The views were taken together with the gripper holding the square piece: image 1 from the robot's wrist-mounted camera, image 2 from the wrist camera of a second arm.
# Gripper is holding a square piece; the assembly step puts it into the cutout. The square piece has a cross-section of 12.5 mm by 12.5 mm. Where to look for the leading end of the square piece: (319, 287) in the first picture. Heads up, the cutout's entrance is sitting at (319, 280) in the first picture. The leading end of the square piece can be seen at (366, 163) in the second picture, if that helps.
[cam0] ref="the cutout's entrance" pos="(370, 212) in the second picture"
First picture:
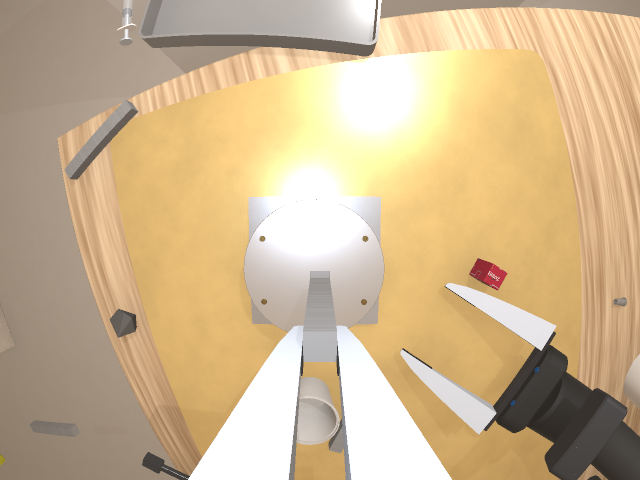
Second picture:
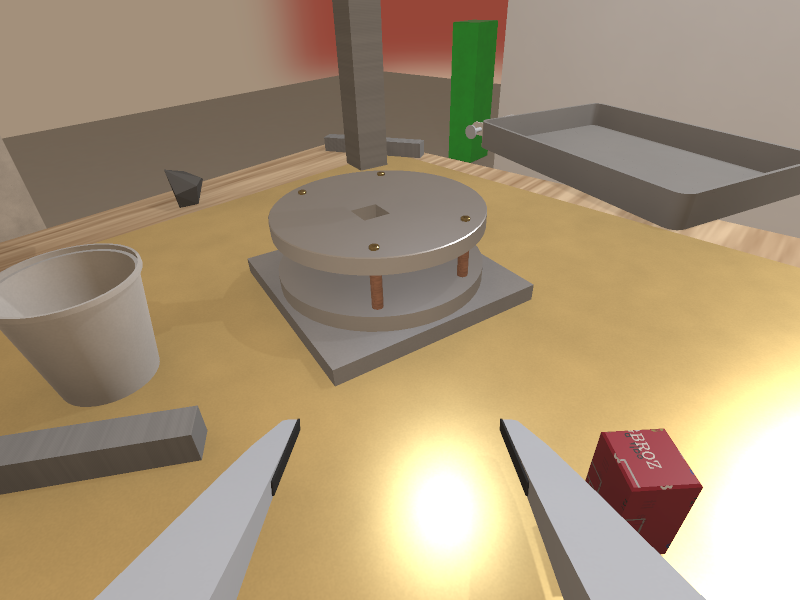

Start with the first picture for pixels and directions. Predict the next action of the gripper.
It's lined up and straight, so slide it straight in.
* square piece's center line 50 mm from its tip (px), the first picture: (319, 312)
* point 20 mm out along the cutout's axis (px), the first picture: (319, 287)
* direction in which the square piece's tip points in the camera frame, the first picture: [0.00, -0.10, 0.99]
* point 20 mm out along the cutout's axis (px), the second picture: (367, 168)
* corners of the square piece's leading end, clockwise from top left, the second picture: (346, 162), (372, 157), (387, 164), (360, 170)
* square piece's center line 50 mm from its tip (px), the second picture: (357, 26)
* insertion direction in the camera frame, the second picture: [0.03, 0.83, 0.56]
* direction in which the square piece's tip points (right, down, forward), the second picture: [0.03, 0.83, 0.56]
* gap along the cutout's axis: 22 mm
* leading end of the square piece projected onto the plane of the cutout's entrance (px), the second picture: (370, 212)
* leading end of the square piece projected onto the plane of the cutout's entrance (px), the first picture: (319, 280)
